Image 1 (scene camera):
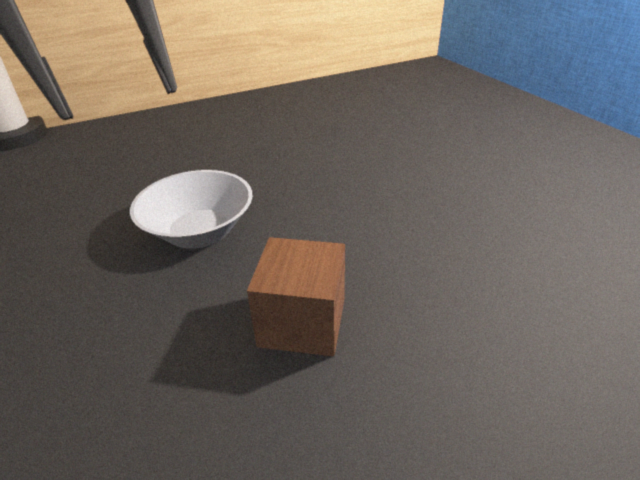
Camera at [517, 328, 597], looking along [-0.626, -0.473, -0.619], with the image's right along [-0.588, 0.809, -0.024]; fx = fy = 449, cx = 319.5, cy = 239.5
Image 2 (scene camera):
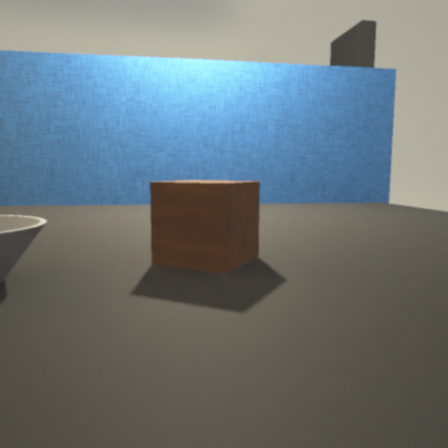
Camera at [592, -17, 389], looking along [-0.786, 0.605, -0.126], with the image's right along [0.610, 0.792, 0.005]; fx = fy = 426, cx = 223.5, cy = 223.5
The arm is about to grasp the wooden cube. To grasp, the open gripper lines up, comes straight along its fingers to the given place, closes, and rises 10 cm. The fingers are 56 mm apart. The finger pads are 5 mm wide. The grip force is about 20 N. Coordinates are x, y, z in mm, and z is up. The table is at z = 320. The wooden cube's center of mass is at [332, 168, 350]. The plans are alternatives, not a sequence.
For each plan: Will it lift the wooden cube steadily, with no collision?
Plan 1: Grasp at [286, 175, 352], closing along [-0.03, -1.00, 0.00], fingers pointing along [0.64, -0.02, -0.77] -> No
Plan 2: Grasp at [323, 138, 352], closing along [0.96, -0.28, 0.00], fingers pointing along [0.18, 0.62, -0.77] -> No
